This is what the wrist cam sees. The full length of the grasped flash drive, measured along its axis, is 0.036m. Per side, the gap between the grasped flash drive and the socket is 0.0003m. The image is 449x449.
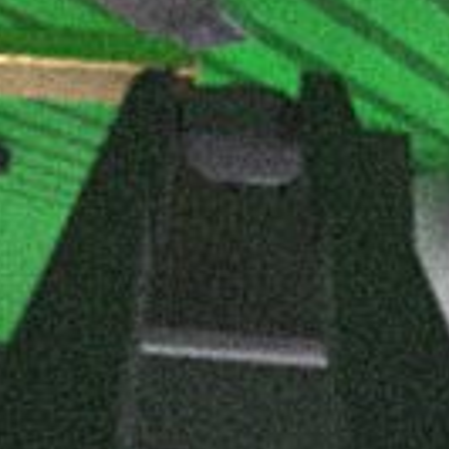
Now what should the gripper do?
Tilt the grasped flash drive's back end 8.3° right and 3.2° up in the image, pivoting on its tip. Twist it 2.0° clockwise, as seen from its back end. Move the grasped flash drive 1 mm right and 8 mm up in the image. Then slide it straight in.
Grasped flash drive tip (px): (258, 167)
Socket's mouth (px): (257, 182)
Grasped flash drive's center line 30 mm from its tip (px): (234, 120)
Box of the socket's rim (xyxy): [228, 169, 286, 195]
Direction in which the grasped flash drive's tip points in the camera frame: [0.18, 0.38, 0.91]
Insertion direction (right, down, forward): [0.04, 0.43, 0.90]
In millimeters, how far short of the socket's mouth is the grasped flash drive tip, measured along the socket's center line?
Can't tell exactly at this size: about 29 to 48 mm. A closer look would settle it.
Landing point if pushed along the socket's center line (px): (253, 217)
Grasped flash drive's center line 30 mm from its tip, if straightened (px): (265, 107)
